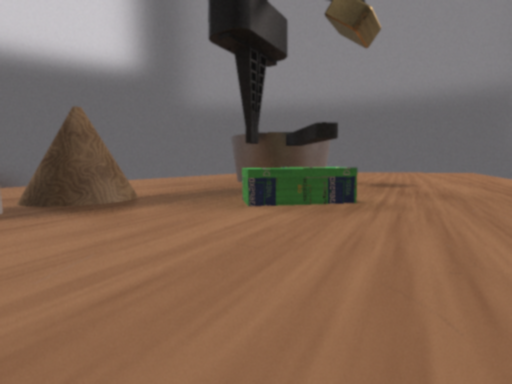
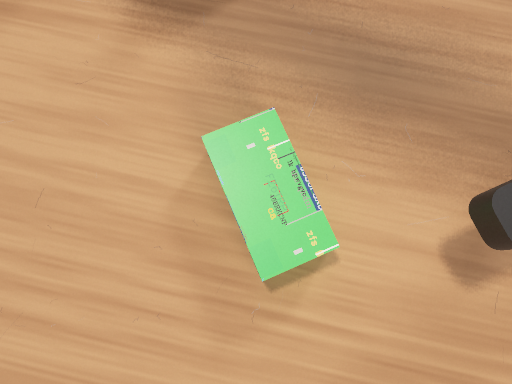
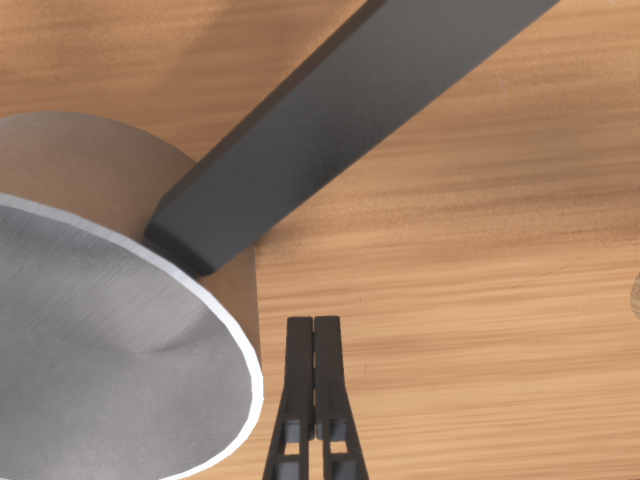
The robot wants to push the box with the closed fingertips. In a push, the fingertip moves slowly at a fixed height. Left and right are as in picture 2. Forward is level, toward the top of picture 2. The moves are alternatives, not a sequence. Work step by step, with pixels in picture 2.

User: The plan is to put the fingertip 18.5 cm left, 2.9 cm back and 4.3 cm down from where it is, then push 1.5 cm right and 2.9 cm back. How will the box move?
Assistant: Center of mass: (267, 195)
Path: (219, 106) to (248, 160)
The line of the push goes through the center of mass.
That leaves almost no lever to turn it.
Answer: It slides along with almost no turn.

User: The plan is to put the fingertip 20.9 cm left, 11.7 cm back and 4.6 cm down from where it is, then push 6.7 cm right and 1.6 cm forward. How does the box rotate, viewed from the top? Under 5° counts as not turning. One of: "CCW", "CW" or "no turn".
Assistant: Center of mass: (267, 195)
Path: (165, 281) to (307, 247)
Looking along the push, its line passes 2.8 cm right of the center of mass.
Pushing on the right turns it counterclockwise.
Answer: CCW

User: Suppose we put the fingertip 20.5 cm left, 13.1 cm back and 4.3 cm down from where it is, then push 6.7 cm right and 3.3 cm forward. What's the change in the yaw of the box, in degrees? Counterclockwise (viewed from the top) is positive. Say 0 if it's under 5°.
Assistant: Center of mass: (267, 195)
Path: (169, 313) to (313, 240)
Looking along the push, its line passes 2.9 cm right of the center of mass.
Pushing on the right turns it counterclockwise.
Answer: 43
